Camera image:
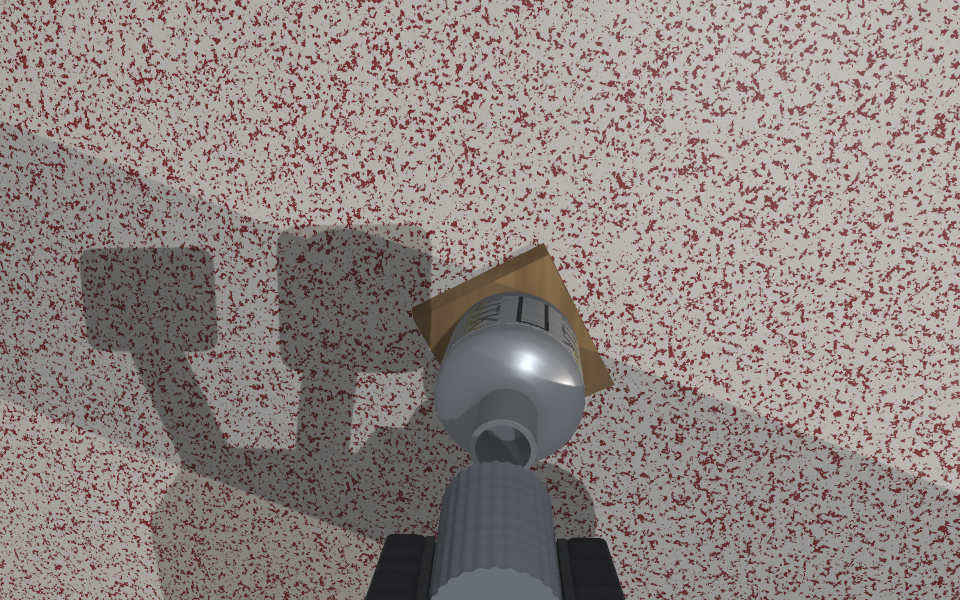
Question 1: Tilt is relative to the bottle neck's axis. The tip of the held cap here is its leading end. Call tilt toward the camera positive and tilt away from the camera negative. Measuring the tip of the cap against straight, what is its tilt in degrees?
+2°

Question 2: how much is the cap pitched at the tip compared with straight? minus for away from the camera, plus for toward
+2°

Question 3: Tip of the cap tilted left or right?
Left
